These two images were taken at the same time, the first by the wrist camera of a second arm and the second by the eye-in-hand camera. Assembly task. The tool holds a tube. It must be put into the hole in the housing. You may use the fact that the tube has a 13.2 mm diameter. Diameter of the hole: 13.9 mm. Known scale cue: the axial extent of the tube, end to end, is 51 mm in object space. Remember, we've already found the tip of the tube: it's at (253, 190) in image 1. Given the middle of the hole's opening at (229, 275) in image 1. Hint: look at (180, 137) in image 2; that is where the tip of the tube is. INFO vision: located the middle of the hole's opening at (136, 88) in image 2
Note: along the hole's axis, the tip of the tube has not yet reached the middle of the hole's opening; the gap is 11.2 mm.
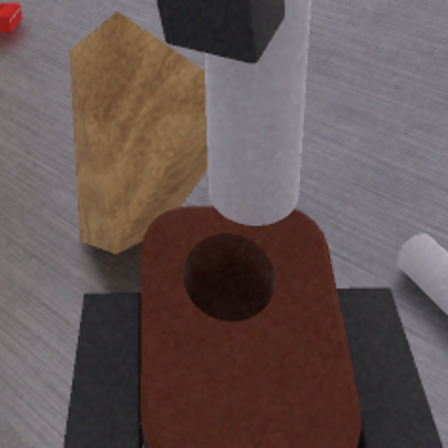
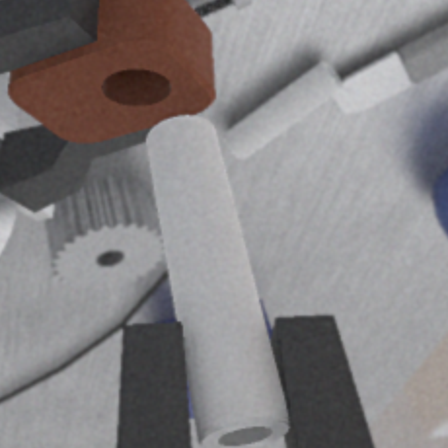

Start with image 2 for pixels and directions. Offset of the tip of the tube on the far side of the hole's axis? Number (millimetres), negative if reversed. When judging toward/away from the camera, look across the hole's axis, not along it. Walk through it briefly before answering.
Image 2: tip at (180, 137), hole at (136, 88)
Image 1: tip at (253, 190), hole at (229, 275)
Let g be the gap along the axis, d the offset away from image 2's camera, and s the offset to the right in image 2
s ≈ 8.5 mm
In image 2 it looks 9.0 mm out along the axis: 0.85 g + 0.53 d - 0.02 s = 9.0
In image 1 it looks 2.1 mm across the axis (right is positive): 0.95 d + 0.31 s = 2.1
Solving: g = 11.1 mm, d = -0.6 mm
Answer: -0.6

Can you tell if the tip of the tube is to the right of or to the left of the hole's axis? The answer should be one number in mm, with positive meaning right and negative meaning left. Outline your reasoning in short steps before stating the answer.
Tip at (180, 137), hole at (136, 88)
Gap along the axis ≈ 11.2 mm
Pushed straight in, it lands at (179, 86)
Its miss has a component of 42.8 px right
Scale that way ≈ 5.06 px/mm
Offset = 42.8 / 5.06 = 8.5 mm
Answer: 8.5

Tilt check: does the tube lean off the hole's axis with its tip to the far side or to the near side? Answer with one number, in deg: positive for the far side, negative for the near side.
8

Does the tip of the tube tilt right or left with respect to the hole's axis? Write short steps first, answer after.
Tip at (180, 137)
50 mm back along its center line: (243, 426)
If it were straight, that would be at (189, 441)
The difference has a component of 51.8 px right
At about 6.99 px/mm, that's 51.8 / 6.99 = 7.4 mm
Its back end leans asin(7.4 / 50) = 9° that way, so its tip points left
Answer: Left
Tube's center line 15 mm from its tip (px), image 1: (254, 113)
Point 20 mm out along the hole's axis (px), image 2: (135, 182)
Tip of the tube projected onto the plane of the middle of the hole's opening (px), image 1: (247, 229)

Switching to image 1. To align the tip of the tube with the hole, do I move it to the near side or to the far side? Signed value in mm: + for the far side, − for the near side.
-8.3

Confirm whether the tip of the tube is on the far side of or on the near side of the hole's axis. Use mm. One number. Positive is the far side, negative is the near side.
8.3

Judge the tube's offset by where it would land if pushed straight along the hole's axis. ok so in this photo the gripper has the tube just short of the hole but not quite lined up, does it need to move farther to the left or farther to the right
farther to the left

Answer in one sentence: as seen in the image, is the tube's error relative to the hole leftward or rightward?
Its error is rightward.
